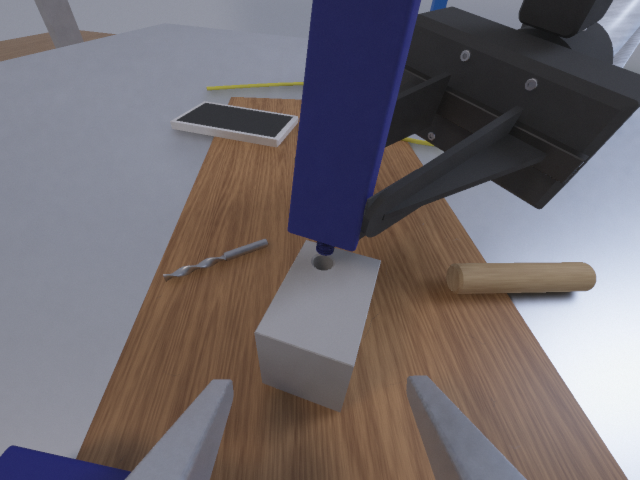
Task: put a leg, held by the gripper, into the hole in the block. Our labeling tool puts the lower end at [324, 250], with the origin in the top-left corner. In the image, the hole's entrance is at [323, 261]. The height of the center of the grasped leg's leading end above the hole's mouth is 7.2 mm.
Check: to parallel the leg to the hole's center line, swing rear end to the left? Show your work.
Lower end at [324, 250]
50 mm back along its center line: [345, 135]
If it were straight, that would be at [335, 139]
The difference has a component of 9.7 px to the right
At about 3.06 px/mm, that's 9.7 / 3.06 = 3.2 mm
Its rear end leans asin(3.2 / 50) = 4° that way, so its lower end points to the left
Answer: yes
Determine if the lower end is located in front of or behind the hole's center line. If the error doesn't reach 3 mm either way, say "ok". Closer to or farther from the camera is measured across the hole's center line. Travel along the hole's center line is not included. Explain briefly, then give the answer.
Lower end at [324, 250], hole at [323, 261]
Gap along the axis ≈ 7.2 mm
Pushed straight in, it lands at [323, 261]
Its miss has a component of 0.1 px toward the viewer
Scale that way ≈ 1.61 px/mm
Offset = 0.1 / 1.61 = 0.1 mm
Answer: ok
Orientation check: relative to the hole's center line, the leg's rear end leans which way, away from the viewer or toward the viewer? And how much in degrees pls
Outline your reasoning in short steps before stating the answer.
Lower end at [324, 250]
50 mm back along its center line: [345, 135]
If it were straight, that would be at [335, 139]
The difference has a component of 5.0 px away from the viewer
At about 1.28 px/mm, that's 5.0 / 1.28 = 3.9 mm
Its rear end leans asin(3.9 / 50) = 4° that way, so its lower end points toward the viewer
Answer: 4 degrees away
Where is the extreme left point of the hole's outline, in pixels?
[312, 260]
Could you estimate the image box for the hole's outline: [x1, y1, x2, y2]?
[312, 254, 333, 269]
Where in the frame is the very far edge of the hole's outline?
[323, 254]
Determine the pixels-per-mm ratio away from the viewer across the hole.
1.6
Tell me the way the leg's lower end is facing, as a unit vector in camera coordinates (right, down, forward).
[-0.13, 0.78, 0.61]
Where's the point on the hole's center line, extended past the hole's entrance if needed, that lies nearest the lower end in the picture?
[324, 250]
